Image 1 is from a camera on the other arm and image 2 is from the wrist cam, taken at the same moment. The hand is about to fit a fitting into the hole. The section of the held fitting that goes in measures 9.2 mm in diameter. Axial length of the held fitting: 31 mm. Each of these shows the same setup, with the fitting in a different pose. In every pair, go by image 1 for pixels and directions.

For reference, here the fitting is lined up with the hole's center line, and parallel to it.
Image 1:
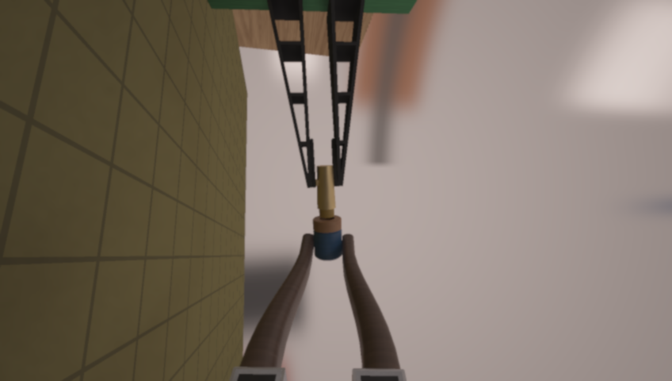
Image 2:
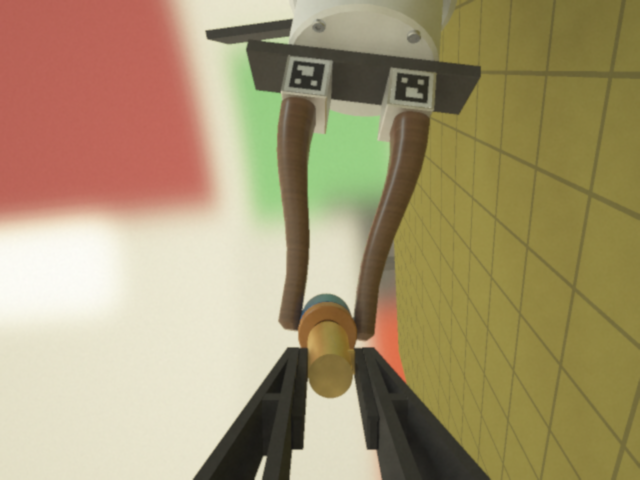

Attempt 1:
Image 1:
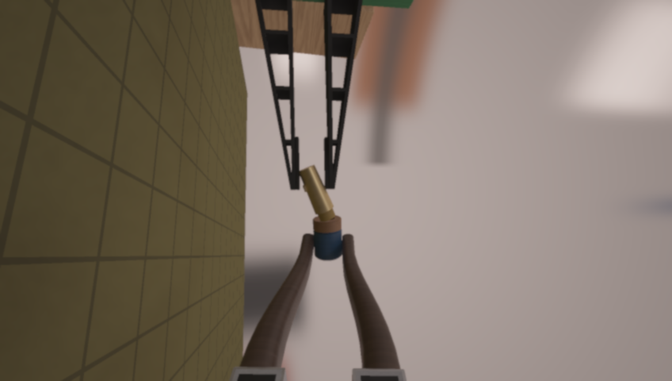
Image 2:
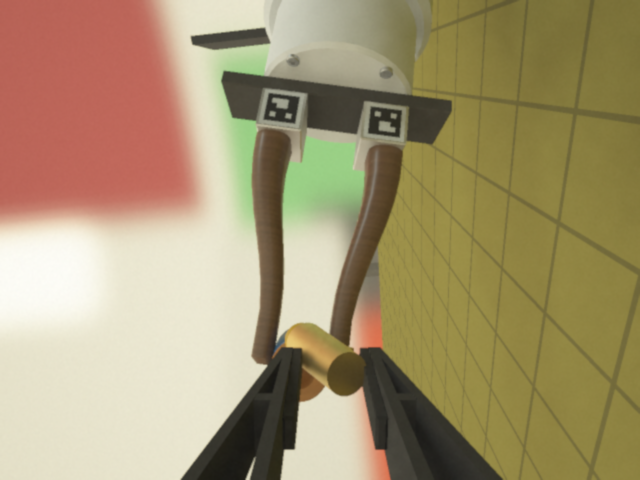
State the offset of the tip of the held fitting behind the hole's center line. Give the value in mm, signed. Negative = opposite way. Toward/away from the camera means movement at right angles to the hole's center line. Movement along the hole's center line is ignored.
-11.2
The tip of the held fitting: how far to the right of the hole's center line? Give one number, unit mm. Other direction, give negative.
0.7
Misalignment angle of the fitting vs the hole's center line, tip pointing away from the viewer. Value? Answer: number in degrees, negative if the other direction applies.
1.4
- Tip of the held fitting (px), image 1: (328, 218)
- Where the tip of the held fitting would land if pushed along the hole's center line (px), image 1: (328, 223)
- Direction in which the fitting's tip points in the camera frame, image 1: [0.38, 0.91, 0.19]
